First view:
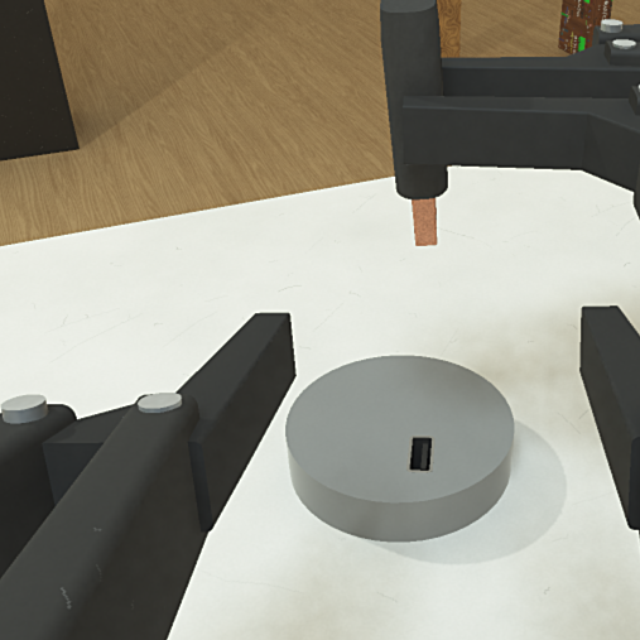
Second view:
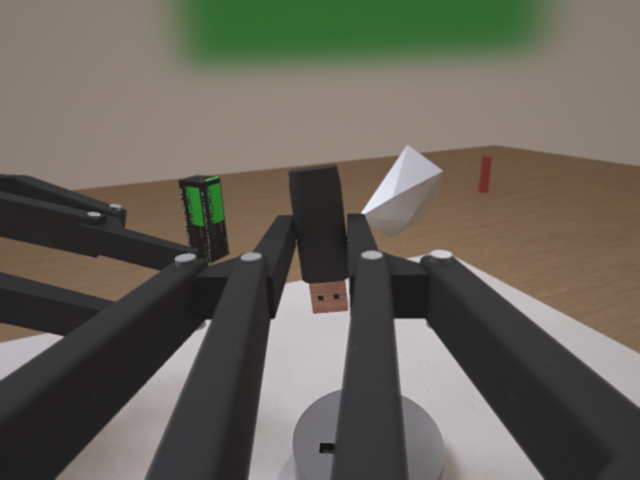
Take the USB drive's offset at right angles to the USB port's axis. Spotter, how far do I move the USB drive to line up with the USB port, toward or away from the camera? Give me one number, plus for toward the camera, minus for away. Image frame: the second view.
-1 mm

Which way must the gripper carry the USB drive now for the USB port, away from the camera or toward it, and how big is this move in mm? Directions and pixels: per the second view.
Away from the camera, 1 mm.

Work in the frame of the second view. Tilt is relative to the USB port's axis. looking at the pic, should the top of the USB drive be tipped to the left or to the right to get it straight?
right

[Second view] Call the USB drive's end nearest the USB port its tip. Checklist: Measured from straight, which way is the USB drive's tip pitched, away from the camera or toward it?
The tip is pitched 4° toward the camera.

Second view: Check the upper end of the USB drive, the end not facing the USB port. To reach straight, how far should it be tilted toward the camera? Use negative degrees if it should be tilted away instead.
4°
